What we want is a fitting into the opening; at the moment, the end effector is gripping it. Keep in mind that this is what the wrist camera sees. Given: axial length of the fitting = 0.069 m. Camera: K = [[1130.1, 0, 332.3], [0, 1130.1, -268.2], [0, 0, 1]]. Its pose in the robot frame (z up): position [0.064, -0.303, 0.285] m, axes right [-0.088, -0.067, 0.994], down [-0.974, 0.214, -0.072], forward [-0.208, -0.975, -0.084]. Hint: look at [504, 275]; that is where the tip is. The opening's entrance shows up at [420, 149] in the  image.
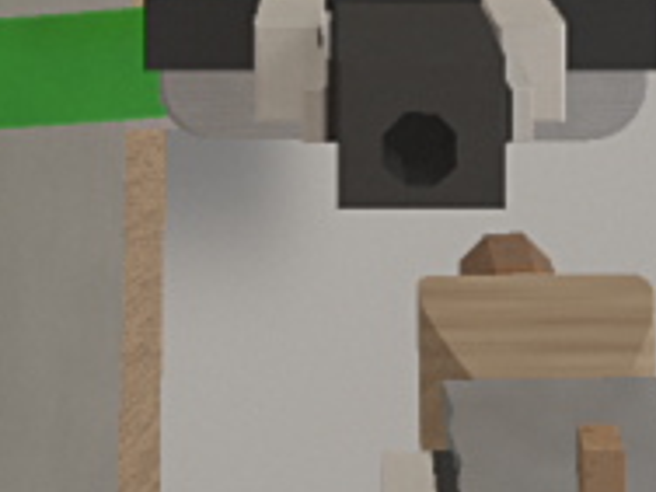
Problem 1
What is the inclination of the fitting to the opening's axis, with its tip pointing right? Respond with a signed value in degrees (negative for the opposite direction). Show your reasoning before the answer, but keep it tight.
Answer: Tip at [504, 275]
30 mm back along its center line: [545, 419]
If it were straight, that would be at [545, 419]
The difference has a component of 0.0 px left
At about 9.63 px/mm, that's 0.0 / 9.63 = 0.0 mm
Its back end leans asin(0.0 / 30) = 0° that way
Answer: 0
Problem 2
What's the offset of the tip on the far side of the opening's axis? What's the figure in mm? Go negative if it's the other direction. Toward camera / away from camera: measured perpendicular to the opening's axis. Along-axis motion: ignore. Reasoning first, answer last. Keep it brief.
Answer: Tip at [504, 275], opening at [420, 149]
Gap along the axis ≈ 56.1 mm
Pushed straight in, it lands at [460, 119]
Its miss has a component of 20.8 px closer to the camera
Scale that way ≈ 5.51 px/mm
Offset = 20.8 / 5.51 = 3.8 mm
Answer: -3.8
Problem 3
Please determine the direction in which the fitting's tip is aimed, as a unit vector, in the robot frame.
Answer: [-0.19, -0.98, -0.07]
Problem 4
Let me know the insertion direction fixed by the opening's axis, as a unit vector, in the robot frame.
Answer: [-0.19, -0.98, -0.07]
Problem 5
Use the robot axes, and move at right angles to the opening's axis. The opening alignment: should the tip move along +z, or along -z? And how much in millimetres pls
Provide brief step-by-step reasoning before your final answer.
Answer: Move right ≈ -8.2 mm, along [0.13, -0.10, 0.99]
Move farther from the camera ≈ 3.8 mm, along [-0.97, 0.18, 0.15]
z: -8.2 × 0.99 + 3.8 × 0.15 = -7.5 mm
Answer: -z, 7.5 mm
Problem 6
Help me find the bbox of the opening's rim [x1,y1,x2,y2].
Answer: [382, 112, 457, 186]
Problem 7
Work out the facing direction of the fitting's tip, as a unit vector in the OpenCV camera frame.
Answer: [0.01, -0.02, 1.00]
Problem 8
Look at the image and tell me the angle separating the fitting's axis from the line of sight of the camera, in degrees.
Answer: 28 deg
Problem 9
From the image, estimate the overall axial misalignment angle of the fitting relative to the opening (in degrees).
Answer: 0 deg
